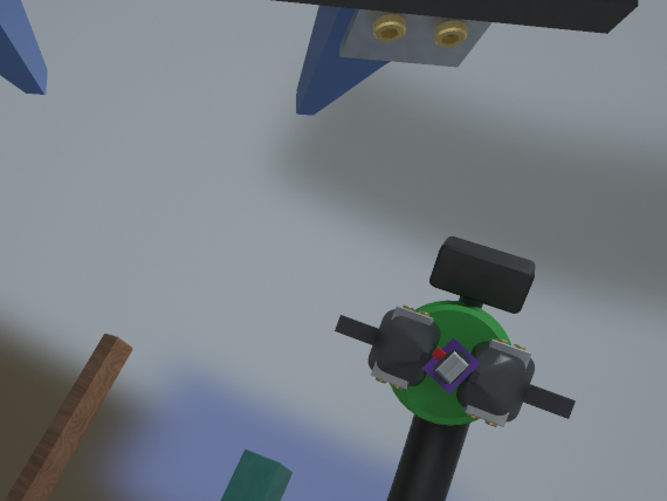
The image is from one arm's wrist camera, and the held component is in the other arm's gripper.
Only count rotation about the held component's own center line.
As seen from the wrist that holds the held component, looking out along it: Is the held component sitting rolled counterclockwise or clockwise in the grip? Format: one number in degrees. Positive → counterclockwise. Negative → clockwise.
24.2
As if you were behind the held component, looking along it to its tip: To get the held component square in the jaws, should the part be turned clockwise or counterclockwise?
clockwise
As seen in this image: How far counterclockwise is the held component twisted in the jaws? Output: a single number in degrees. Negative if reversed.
-24.2
